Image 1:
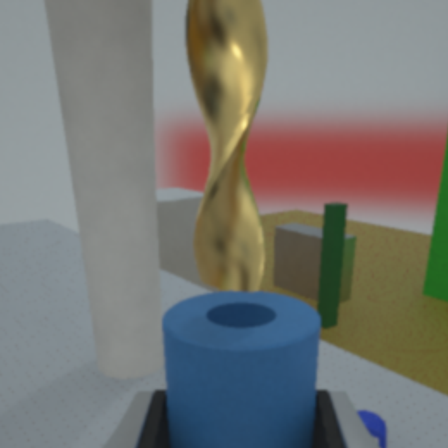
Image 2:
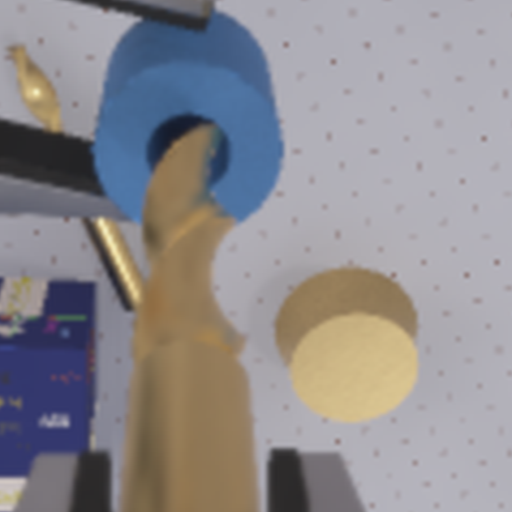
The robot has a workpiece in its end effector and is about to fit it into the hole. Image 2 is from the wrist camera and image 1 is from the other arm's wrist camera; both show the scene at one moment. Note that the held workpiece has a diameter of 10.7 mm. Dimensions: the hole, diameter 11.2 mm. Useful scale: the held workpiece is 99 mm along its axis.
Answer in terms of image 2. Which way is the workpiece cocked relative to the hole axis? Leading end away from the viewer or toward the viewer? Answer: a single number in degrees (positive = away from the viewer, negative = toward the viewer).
0
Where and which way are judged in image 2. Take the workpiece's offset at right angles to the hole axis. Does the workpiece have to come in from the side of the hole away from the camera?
No
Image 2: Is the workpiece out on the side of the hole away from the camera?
No
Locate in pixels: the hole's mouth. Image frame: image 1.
(241, 314)
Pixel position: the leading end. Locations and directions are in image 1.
(229, 284)
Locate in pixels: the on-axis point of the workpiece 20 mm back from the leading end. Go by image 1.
(227, 145)
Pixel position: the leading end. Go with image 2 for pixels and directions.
(188, 155)
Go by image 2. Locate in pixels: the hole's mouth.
(188, 153)
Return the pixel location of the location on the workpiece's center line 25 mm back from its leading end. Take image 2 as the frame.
(188, 240)
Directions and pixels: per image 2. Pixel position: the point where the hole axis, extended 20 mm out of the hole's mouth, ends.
(188, 217)
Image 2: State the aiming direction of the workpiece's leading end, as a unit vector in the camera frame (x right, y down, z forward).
[-0.04, -0.49, 0.87]
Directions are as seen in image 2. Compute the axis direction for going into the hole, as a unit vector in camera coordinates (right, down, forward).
[-0.04, -0.49, 0.87]
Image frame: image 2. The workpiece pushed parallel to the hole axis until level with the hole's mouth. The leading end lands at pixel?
(188, 140)
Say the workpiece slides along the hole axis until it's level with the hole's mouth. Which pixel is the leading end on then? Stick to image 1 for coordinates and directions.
(229, 315)
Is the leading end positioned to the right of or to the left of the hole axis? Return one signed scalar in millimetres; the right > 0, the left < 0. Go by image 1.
-1.8
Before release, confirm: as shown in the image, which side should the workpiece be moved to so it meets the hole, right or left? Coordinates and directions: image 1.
Right
